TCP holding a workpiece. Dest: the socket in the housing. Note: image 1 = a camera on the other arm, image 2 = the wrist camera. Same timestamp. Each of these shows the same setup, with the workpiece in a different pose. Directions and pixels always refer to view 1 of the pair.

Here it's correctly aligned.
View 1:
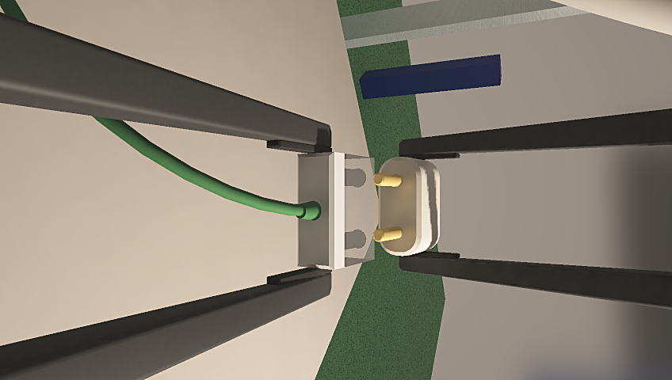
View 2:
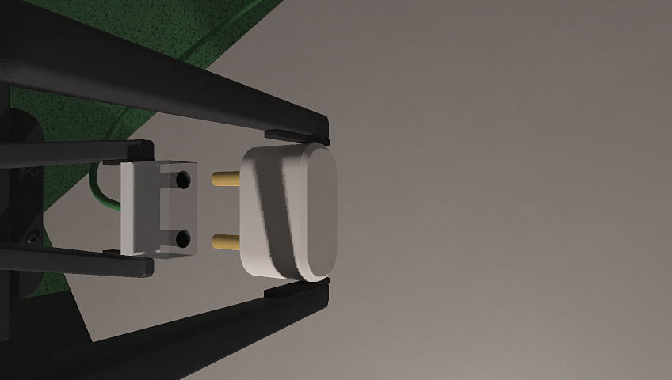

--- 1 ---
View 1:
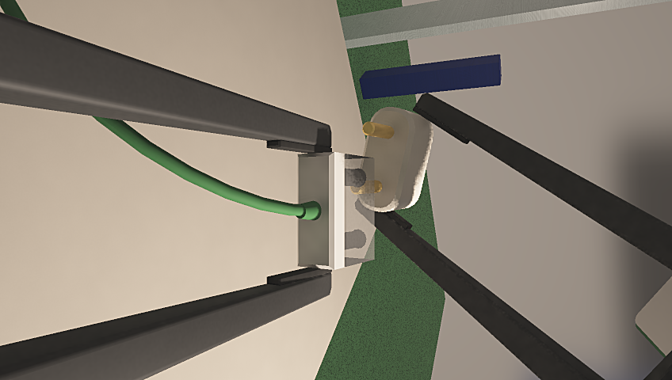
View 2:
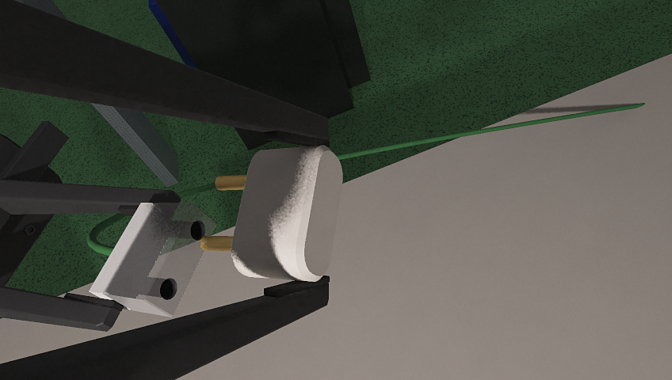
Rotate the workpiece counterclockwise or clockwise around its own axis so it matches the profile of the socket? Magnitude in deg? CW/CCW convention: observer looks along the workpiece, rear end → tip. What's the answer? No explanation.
Clockwise, 14°
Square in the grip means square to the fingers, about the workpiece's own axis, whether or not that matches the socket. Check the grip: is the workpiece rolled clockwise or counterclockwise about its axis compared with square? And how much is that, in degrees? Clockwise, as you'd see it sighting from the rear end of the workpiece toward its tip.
Clockwise, 21°
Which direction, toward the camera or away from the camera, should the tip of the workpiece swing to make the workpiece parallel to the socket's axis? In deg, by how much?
Away, 2°
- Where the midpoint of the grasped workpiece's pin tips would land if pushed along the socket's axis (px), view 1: (358, 157)
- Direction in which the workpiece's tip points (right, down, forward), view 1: [-0.49, 0.04, -0.87]

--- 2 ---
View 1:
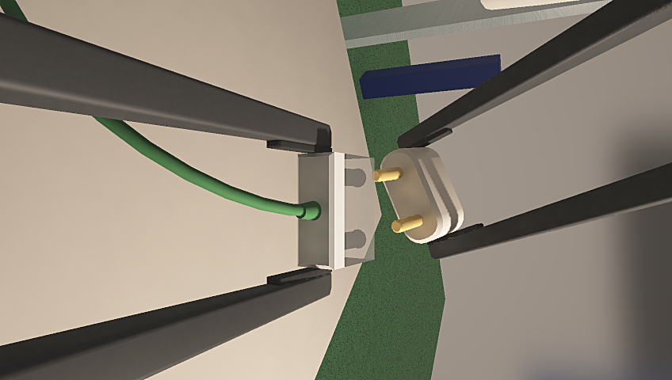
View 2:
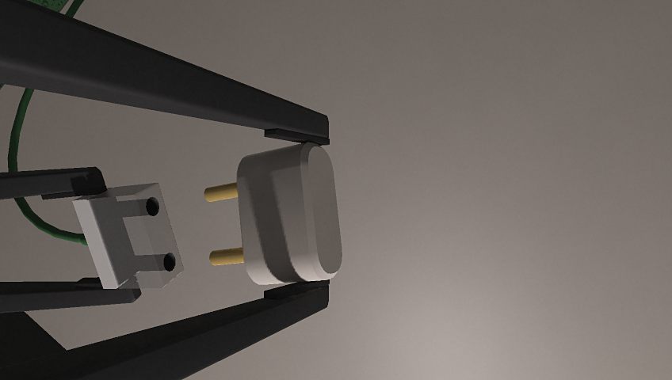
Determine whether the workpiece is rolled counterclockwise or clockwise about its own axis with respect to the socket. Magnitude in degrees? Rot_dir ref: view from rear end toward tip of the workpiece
Clockwise, 23°
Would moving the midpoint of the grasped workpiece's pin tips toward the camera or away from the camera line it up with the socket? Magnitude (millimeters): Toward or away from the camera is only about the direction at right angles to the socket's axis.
Away, 1 mm
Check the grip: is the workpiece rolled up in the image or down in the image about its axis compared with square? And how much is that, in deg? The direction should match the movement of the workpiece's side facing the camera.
Up, 2°
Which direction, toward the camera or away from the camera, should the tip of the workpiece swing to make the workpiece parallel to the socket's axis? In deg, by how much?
Toward, 6°
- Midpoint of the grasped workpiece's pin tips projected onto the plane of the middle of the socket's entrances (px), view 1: (359, 201)
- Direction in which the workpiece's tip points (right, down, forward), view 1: [-0.59, 0.10, -0.80]

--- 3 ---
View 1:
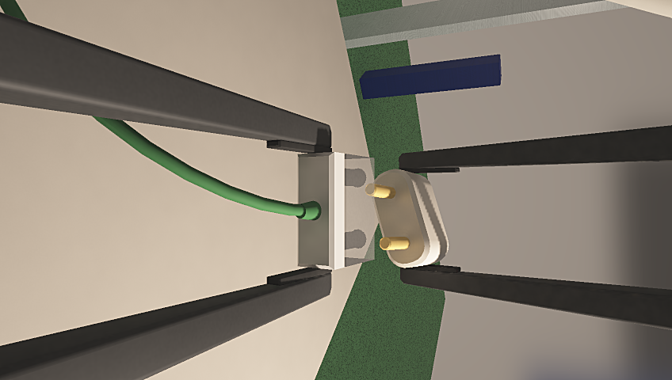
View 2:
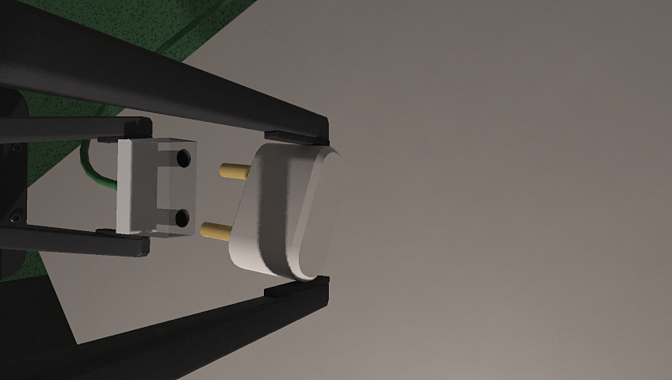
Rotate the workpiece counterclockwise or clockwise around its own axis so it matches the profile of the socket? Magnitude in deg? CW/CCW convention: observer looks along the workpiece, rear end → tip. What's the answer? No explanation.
Counterclockwise, 19°
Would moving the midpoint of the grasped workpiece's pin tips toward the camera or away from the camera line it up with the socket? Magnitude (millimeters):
0 mm
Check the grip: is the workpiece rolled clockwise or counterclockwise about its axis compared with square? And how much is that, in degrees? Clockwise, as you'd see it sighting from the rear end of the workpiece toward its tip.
Clockwise, 19°
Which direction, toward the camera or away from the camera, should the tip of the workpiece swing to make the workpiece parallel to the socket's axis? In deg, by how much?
Toward, 1°
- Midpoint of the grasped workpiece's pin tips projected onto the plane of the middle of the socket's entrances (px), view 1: (358, 217)
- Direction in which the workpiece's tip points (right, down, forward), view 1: [-0.53, -0.07, -0.84]

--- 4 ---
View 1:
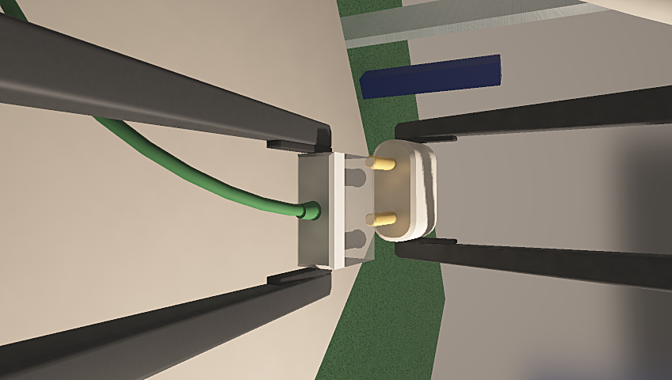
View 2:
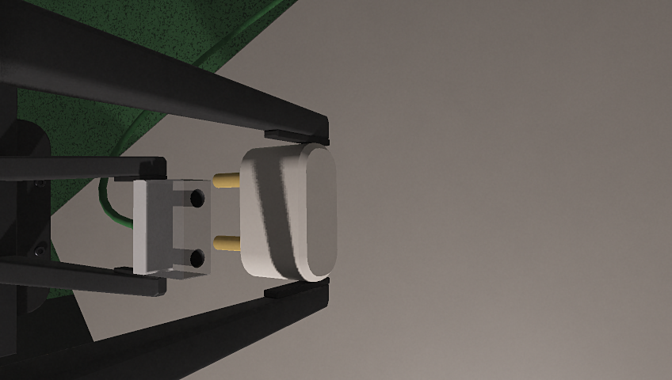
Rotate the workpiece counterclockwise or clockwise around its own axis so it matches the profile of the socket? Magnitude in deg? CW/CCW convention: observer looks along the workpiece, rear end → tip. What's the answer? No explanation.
0°
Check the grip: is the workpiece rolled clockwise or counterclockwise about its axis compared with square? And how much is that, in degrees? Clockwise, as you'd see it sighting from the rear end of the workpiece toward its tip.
0°
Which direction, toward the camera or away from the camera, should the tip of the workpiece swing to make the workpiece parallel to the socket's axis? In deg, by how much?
Toward, 1°
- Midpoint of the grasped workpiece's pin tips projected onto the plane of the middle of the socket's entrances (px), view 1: (357, 190)
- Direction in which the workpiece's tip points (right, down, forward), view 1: [-0.54, 0.01, -0.84]

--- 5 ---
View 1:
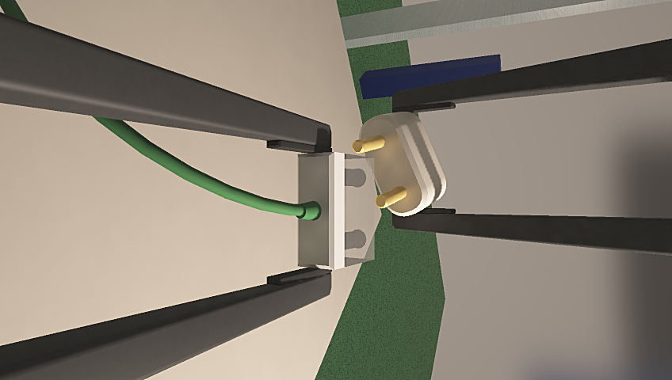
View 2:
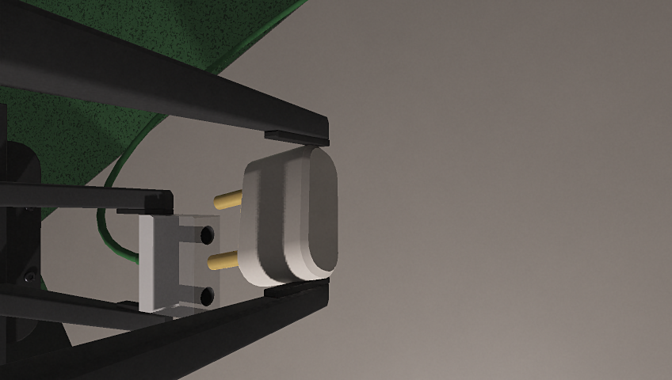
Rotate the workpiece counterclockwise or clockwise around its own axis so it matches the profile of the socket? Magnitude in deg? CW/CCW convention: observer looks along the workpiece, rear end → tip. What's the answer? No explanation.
Counterclockwise, 20°
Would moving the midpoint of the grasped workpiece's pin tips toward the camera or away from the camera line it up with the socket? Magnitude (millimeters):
Away, 2 mm
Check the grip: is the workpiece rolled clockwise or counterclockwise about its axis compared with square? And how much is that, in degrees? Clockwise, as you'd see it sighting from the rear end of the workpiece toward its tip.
Clockwise, 20°
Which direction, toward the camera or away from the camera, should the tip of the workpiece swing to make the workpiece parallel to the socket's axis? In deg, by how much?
0°
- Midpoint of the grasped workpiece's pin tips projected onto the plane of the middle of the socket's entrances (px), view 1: (362, 173)
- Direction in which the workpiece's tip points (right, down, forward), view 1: [-0.51, 0.20, -0.84]
